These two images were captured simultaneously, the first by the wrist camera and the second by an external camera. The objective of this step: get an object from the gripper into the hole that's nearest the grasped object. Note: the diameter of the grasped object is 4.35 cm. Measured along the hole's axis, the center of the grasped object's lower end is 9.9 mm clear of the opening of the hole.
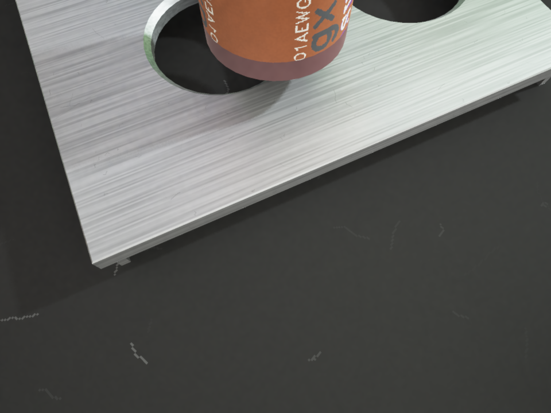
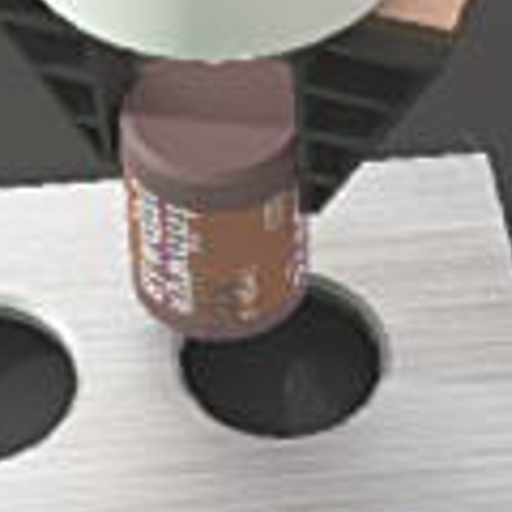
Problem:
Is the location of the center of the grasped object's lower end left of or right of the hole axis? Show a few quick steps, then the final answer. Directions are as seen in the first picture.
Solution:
Lower end at (275, 32), hole at (220, 33)
Gap along the axis ≈ 9.9 mm
Pushed straight in, it lands at (275, 56)
Its miss has a component of 53.2 px right
Scale that way ≈ 2.92 px/mm
Offset = 53.2 / 2.92 = 18.2 mm
Final answer: Right
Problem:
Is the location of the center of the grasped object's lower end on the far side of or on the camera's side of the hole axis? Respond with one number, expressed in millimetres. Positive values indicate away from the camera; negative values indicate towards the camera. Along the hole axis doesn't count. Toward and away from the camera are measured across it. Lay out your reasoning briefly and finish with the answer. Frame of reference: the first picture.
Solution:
The first picture: lower end at (275, 32), hole at (220, 33)
The second picture: lower end at (220, 273), hole at (281, 351)
Let g be the gap along the axis, d the offset away from the first picture's camera, and s the offset to the right in the first picture
s ≈ 18.2 mm
In the first picture it looks -2.1 mm out along the axis: 0.73 g + 0.68 d - 0.06 s = -2.1
In the second picture it looks 18.3 mm out along the axis: 0.65 g - 0.75 d + 0.16 s = 18.3
Solving: g = 9.8 mm, d = -12.0 mm
Final answer: -12.0
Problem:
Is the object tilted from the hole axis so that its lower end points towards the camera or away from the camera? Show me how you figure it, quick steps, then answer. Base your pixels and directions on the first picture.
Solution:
If it were straight, the object would be seen about 47° from end-on
It's seen about 50° from end-on
Its rear end leans 50 - 47 = 3° away from the camera, so its lower end points towards the camera
Final answer: Towards
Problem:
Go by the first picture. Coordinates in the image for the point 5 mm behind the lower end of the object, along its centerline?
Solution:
(275, 19)
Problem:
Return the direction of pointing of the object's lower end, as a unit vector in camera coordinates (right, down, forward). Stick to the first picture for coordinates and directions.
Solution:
[0.00, 0.43, 0.90]
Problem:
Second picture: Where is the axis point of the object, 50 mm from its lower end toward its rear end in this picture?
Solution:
(215, 134)
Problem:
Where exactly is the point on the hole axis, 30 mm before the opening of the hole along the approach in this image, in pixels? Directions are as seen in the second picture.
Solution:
(283, 267)
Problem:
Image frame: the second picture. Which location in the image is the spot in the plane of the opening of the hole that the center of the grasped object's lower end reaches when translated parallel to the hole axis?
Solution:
(220, 300)
